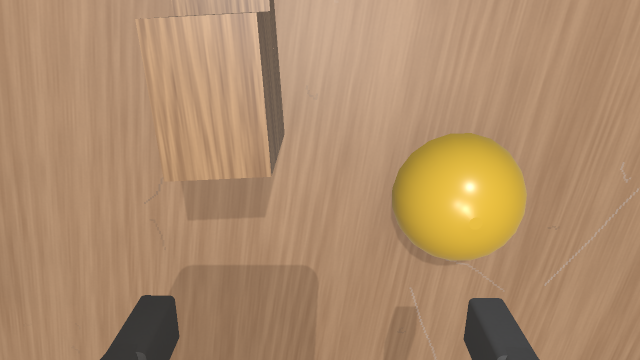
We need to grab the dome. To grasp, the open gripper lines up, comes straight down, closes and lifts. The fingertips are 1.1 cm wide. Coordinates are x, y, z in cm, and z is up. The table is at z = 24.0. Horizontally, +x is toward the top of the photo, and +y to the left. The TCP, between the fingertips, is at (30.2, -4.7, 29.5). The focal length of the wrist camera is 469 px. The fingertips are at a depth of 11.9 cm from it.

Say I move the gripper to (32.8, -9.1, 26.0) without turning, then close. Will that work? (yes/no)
no
